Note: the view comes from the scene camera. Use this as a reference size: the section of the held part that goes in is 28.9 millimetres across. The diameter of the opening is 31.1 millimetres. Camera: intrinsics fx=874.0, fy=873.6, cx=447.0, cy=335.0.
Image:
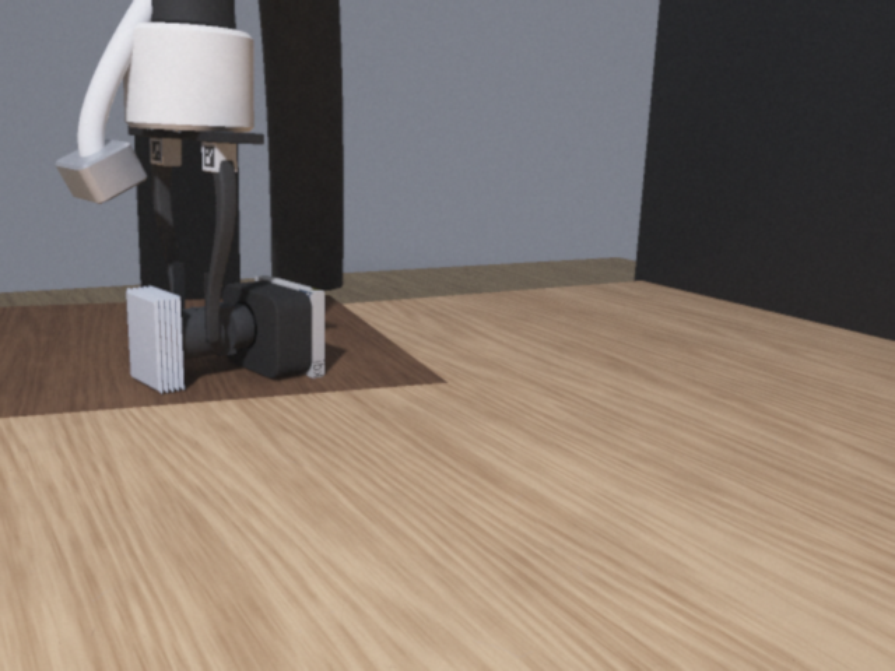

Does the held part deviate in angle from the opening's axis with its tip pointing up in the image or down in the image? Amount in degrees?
0°
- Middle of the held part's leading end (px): (243, 325)
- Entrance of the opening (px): (244, 325)
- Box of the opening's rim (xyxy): [232, 301, 256, 348]
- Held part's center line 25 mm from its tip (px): (209, 330)
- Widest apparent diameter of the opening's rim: 47 px
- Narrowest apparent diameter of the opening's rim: 24 px
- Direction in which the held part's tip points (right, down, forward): [0.73, -0.14, 0.67]
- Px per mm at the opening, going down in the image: 1.5
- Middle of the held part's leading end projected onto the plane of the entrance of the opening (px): (244, 325)
